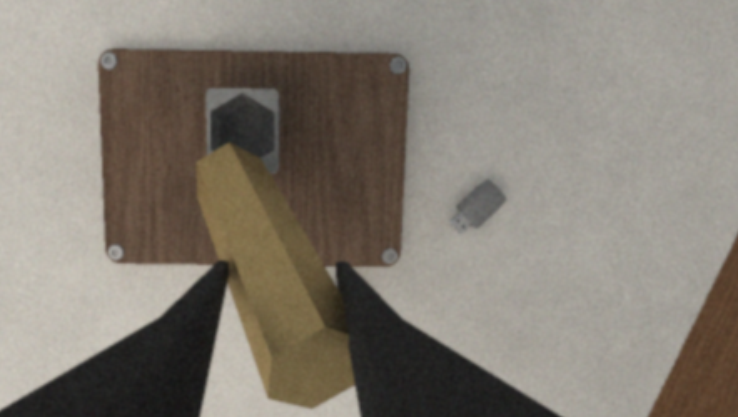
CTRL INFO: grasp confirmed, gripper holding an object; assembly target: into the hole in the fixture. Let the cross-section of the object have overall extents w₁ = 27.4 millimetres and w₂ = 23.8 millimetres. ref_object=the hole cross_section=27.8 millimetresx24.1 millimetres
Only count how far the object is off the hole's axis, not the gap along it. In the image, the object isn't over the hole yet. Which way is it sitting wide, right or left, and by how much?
Left, 4.6 mm

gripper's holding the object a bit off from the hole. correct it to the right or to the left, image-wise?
to the right

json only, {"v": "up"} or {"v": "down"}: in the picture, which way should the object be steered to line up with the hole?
{"v": "up"}

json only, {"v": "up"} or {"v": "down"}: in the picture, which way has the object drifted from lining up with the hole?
{"v": "down"}

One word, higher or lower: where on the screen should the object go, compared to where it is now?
higher

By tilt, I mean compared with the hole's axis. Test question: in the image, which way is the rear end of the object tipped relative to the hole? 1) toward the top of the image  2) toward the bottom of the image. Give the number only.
2

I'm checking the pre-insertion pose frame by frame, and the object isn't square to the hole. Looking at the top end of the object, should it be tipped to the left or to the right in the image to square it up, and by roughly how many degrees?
To the left, about 16.6°

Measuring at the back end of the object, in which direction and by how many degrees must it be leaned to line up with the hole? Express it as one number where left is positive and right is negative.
+16.6°

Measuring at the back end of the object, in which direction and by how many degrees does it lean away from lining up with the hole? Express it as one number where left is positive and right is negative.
-16.6°
